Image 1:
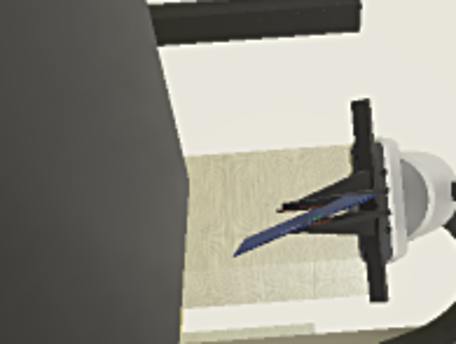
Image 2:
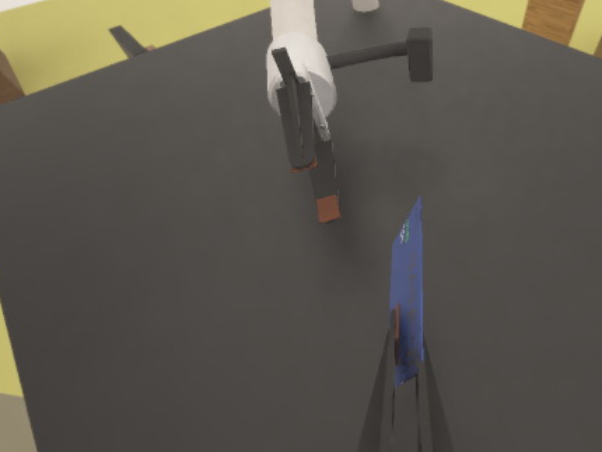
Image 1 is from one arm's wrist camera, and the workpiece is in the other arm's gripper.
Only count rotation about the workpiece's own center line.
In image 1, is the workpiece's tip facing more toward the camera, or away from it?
Toward
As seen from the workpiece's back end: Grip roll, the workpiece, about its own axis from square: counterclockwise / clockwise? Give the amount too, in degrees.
Clockwise, 17°
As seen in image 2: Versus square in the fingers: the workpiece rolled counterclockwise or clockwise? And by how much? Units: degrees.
Clockwise, 17°
